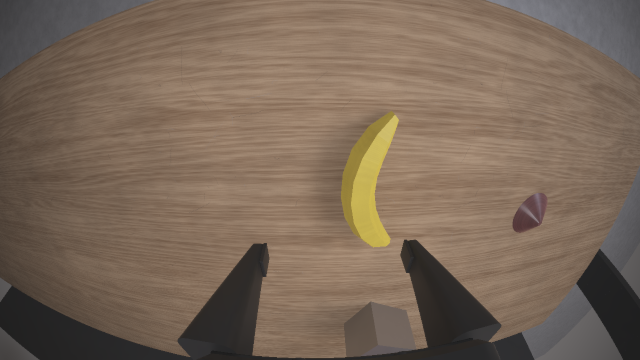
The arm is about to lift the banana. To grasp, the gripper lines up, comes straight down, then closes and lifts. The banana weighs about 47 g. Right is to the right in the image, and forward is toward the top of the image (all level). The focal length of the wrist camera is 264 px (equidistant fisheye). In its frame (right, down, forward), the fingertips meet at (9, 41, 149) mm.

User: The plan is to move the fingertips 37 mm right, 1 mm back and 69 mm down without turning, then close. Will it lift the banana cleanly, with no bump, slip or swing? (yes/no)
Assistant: yes

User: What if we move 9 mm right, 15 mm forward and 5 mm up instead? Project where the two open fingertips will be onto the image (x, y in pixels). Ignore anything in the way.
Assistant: (279, 238) and (423, 233)

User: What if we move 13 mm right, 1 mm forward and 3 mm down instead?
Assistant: (289, 246) and (419, 242)
